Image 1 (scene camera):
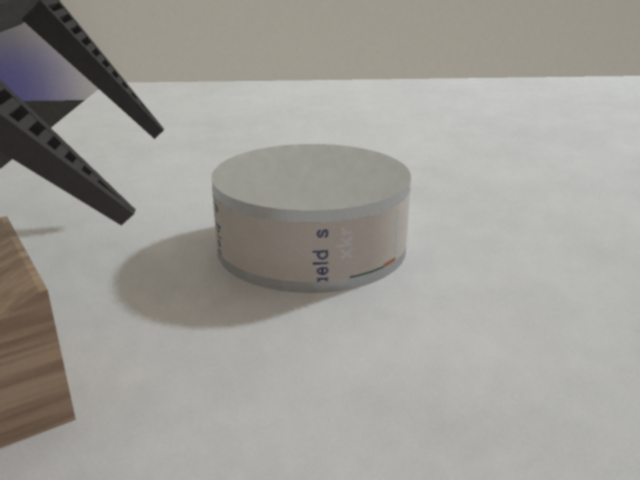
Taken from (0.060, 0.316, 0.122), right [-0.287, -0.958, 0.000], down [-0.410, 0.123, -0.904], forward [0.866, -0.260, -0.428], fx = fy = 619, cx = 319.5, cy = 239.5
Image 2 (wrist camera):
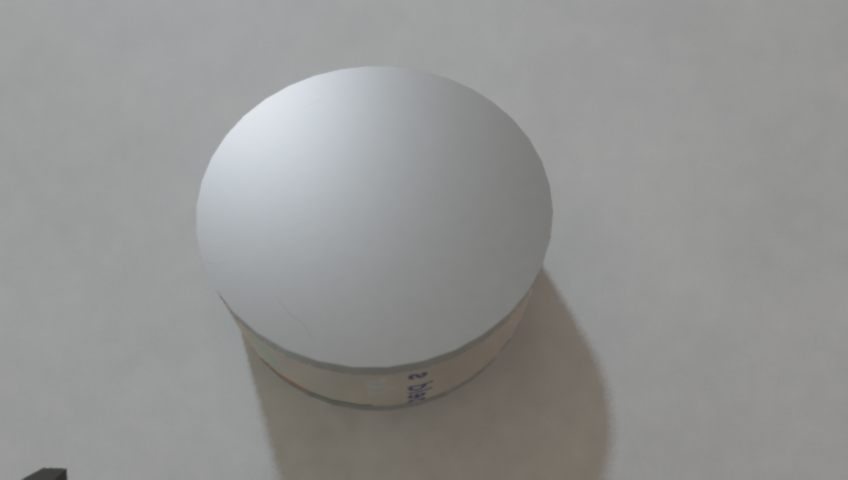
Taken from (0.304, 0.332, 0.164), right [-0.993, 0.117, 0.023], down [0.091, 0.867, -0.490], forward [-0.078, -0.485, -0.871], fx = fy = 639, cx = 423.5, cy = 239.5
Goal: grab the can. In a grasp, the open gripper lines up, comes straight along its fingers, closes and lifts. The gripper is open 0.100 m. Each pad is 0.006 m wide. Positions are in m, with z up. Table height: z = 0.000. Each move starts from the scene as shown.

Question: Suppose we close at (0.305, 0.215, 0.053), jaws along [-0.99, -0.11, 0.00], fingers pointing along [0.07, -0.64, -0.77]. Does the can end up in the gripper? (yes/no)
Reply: no

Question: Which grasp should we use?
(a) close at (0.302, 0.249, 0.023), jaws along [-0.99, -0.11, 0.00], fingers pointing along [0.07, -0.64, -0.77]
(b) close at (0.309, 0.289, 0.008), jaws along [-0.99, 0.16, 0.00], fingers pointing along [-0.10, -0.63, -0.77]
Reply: (a)

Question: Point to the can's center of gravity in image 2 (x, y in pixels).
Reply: (379, 232)

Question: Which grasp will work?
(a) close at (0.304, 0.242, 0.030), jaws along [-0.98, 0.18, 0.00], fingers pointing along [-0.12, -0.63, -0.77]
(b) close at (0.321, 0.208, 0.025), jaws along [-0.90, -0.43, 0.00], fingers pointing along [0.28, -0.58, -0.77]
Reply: (a)

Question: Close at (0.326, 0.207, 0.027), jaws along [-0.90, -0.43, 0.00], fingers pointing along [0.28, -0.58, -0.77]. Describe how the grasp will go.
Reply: It slips out as the fingers close.
